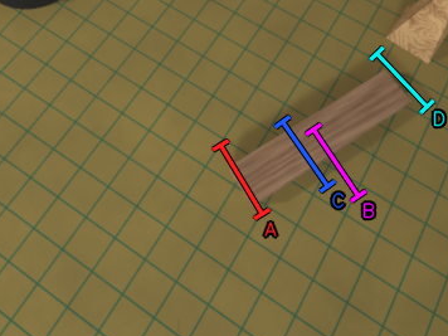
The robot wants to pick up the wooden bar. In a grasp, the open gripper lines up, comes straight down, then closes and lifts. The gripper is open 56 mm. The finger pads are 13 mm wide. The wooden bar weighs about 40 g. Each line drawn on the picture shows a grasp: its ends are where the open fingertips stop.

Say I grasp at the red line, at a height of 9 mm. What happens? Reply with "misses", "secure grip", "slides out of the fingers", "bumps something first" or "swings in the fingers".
secure grip
